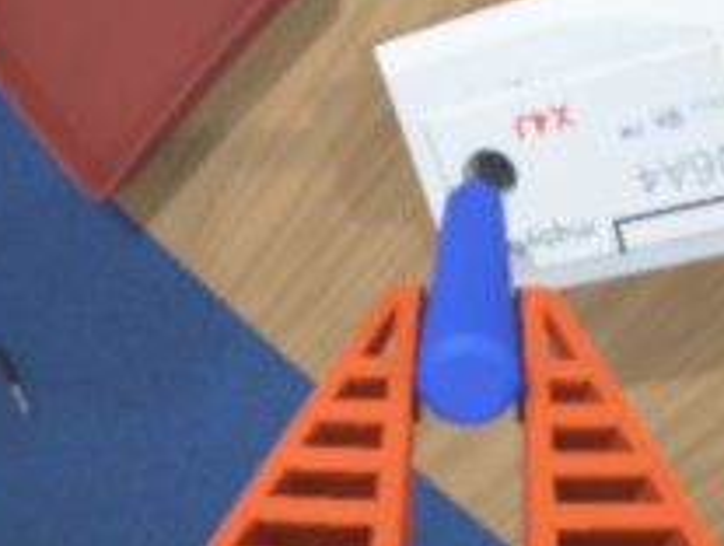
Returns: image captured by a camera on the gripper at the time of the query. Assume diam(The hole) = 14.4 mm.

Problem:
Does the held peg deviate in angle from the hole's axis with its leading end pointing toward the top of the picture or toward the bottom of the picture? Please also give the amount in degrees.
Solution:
down, 1°

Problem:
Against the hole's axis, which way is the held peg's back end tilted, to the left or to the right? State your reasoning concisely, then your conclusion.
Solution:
Leading end at [474, 208]
50 mm back along its center line: [471, 290]
If it were straight, that would be at [409, 293]
The difference has a component of 60.9 px to the right
At about 5.61 px/mm, that's 60.9 / 5.61 = 10.9 mm
Its back end leans asin(10.9 / 50) = 13° that way, so its leading end points to the left
Answer: right

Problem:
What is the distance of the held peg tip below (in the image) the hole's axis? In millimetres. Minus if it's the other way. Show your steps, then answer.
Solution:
Leading end at [474, 208], hole at [489, 177]
Gap along the axis ≈ 14.8 mm
Pushed straight in, it lands at [487, 190]
Its miss has a component of 13.9 px toward the bottom of the picture
Scale that way ≈ 3.88 px/mm
Offset = 13.9 / 3.88 = 3.6 mm
Answer: +3.6
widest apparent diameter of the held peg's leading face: 45 px
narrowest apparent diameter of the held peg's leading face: 43 px
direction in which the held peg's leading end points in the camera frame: [0.03, -0.42, 0.91]
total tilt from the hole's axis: 13°
